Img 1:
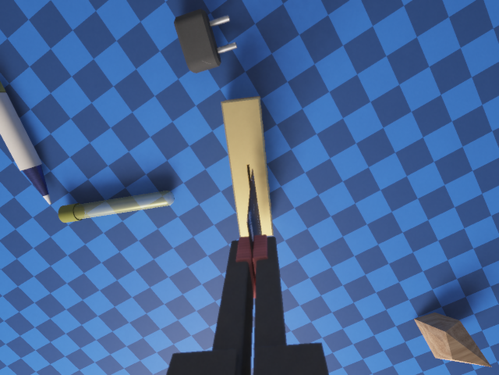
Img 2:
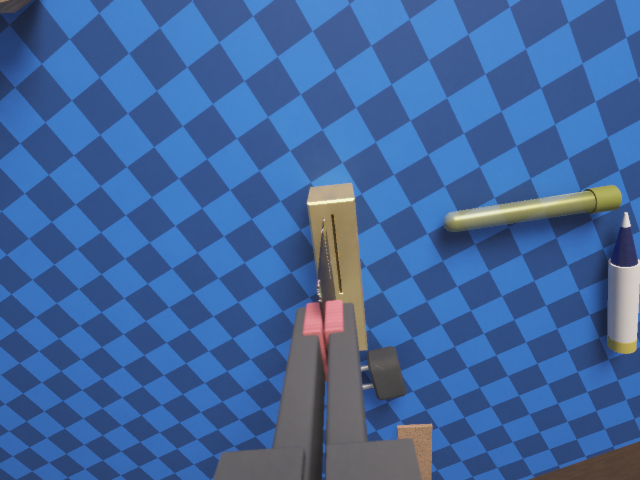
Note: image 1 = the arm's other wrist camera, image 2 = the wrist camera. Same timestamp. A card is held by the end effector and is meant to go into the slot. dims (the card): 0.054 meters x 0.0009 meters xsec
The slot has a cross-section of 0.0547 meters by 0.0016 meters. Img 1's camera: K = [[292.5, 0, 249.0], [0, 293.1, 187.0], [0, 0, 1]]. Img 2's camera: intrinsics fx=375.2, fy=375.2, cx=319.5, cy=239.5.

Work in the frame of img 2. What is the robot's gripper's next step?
Swing the card's rear end 2 degrees away from the camera, pivoting on its tip. Move the card 4 mm right and 1 mm away from the camera. Then push it straight in.
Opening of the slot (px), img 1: [251, 197]
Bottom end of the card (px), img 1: [257, 201]
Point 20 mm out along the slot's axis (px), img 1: [250, 207]
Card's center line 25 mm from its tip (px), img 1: [256, 216]
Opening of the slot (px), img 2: [336, 255]
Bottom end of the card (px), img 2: [329, 259]
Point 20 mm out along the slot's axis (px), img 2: [337, 270]
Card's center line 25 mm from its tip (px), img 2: [329, 277]
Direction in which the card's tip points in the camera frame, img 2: [0.04, -0.35, 0.93]
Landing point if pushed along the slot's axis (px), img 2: [329, 254]
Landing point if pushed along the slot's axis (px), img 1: [257, 198]
